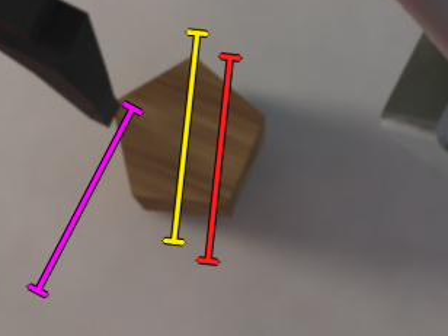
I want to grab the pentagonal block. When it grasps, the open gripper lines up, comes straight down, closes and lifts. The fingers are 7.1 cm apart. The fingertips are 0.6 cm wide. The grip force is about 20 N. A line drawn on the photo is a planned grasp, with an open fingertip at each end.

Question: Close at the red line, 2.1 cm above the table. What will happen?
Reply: It's held firmly, and lifts cleanly.
